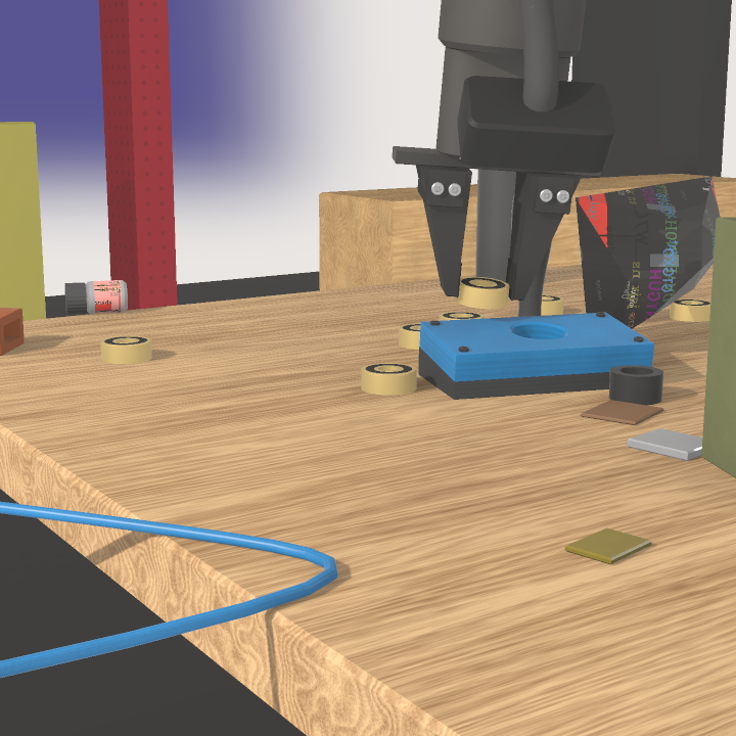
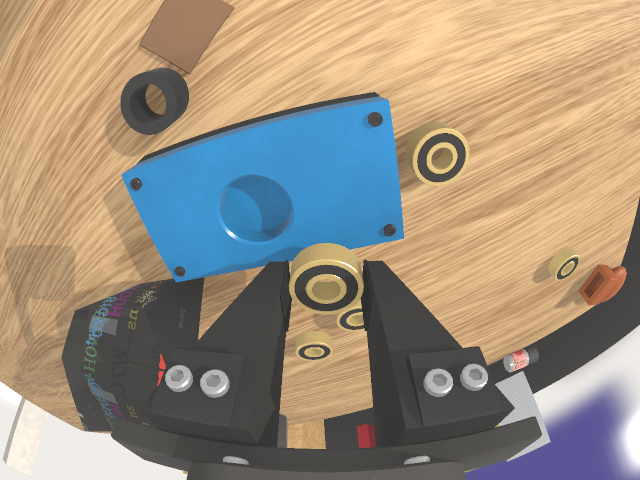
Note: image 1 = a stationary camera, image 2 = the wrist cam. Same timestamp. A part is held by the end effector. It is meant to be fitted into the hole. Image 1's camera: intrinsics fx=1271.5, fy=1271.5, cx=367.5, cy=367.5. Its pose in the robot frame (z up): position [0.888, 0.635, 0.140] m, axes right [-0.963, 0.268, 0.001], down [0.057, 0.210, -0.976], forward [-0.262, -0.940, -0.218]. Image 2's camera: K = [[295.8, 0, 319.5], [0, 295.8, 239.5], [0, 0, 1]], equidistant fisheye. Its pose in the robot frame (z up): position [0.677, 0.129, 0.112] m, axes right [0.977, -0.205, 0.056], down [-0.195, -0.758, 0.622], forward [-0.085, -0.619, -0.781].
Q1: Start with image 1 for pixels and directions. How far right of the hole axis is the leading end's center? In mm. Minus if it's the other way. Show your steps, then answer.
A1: Leading end at (481, 302), hole at (538, 330)
Gap along the axis ≈ 7.8 mm
Pushed straight in, it lands at (480, 317)
Its miss has a component of 59.4 px left
Scale that way ≈ 2.06 px/mm
Offset = 59.4 / 2.06 = 28.8 mm
Final answer: -28.8
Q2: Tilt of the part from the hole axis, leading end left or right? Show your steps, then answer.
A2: Leading end at (481, 302)
10 mm back along its center line: (483, 282)
If it were straight, that would be at (482, 282)
The difference has a component of 0.9 px right
At about 2.04 px/mm, that's 0.9 / 2.04 = 0.4 mm
Its rear end leans asin(0.4 / 10) = 2° that way, so its leading end points left
Final answer: Left
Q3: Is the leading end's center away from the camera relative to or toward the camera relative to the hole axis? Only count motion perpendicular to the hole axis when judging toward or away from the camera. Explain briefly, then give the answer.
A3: Image 1: leading end at (481, 302), hole at (538, 330)
Image 2: leading end at (326, 272), hole at (254, 212)
Let g be the gap along the axis, d the offset away from image 1's camera, and s the offset to the right in image 1
s ≈ -28.8 mm
In image 1 it looks 12.0 mm out along the axis: 0.96 g + 0.29 d + 0.01 s = 12.0
In image 2 it looks 12.0 mm out along the axis: 0.48 g + 0.86 d + 0.2 s = 12.0
Solving: g = 7.9 mm, d = 16.2 mm
Final answer: Away
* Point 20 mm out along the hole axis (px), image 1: (542, 290)
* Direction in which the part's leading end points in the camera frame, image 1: [-0.08, 0.95, 0.30]
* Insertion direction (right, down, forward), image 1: [-0.03, 0.95, 0.32]
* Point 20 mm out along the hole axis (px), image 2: (244, 242)
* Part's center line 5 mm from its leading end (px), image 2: (326, 281)
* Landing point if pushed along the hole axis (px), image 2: (325, 259)
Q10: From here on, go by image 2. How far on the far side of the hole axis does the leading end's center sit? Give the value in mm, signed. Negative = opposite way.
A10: +17.8
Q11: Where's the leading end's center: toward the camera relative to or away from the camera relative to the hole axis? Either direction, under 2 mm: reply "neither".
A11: Away
